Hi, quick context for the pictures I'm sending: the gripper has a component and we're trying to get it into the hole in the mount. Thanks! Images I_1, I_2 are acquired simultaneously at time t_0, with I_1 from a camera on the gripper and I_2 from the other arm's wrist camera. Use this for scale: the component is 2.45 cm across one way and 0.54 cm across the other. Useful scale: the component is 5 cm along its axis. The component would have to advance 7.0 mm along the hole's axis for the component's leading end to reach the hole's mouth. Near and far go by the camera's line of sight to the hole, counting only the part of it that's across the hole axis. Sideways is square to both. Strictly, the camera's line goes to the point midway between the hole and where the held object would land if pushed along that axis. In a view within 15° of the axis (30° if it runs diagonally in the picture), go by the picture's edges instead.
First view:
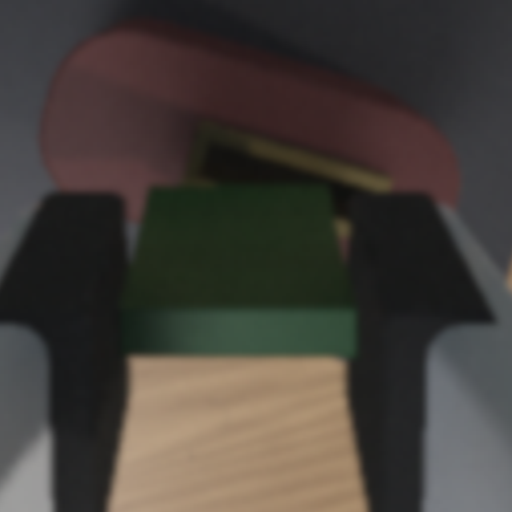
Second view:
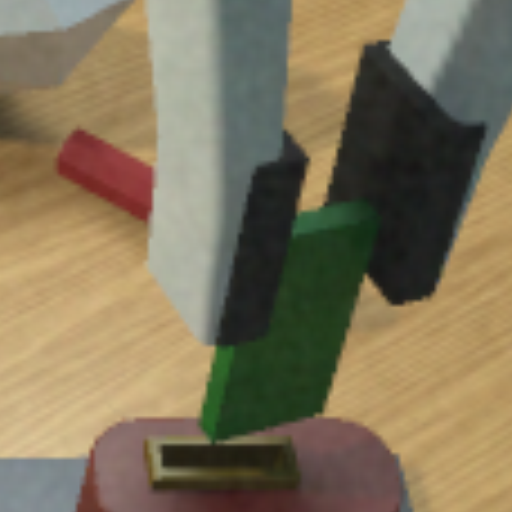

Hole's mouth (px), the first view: [286, 183]
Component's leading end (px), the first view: [237, 202]
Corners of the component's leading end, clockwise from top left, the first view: [149, 183], [326, 183], [326, 221], [149, 221]
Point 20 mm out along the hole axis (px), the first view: [292, 207]
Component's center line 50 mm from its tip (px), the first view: [237, 333]
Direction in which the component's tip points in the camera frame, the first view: [0.00, -0.20, 0.98]
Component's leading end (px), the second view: [261, 419]
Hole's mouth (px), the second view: [224, 456]
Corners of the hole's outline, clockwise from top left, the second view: [158, 444], [283, 443], [289, 468], [163, 469]
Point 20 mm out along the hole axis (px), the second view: [247, 392]
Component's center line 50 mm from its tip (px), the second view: [313, 220]
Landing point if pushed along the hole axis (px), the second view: [253, 441]
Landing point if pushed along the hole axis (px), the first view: [237, 194]
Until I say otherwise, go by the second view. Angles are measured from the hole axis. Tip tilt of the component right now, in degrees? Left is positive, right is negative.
-4°
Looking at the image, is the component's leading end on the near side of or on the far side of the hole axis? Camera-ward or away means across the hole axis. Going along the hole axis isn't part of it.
Far side
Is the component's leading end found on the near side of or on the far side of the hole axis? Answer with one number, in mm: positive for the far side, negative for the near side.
5.9
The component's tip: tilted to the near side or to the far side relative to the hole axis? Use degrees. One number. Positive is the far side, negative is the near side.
-5
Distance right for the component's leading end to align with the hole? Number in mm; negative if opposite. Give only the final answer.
-4.1
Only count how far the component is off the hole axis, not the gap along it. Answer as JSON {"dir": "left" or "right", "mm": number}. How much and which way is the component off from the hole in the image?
{"dir": "right", "mm": 4.1}
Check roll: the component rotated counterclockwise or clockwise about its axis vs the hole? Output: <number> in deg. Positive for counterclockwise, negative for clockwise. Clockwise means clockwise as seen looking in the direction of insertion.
17
